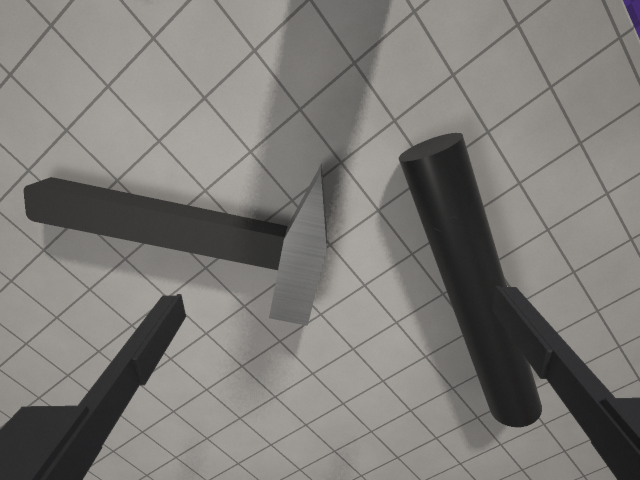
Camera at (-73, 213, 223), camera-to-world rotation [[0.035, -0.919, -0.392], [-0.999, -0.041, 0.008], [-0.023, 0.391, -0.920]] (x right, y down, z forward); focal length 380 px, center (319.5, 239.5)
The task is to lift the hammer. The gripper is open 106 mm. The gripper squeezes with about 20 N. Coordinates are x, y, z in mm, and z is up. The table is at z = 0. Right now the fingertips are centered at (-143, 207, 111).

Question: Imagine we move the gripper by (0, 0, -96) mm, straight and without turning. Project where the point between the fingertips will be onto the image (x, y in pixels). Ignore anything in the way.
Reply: (333, 211)

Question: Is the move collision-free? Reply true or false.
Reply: false

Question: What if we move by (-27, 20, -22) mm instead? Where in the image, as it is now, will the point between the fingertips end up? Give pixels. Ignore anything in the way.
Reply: (285, 326)

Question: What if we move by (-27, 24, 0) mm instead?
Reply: (267, 360)

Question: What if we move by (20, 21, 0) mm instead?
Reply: (273, 244)

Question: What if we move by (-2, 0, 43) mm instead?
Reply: (338, 404)

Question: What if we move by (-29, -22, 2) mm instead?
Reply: (393, 373)

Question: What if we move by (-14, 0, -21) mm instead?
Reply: (333, 302)

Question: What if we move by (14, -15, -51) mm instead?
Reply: (369, 216)

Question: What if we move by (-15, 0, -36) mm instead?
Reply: (333, 287)
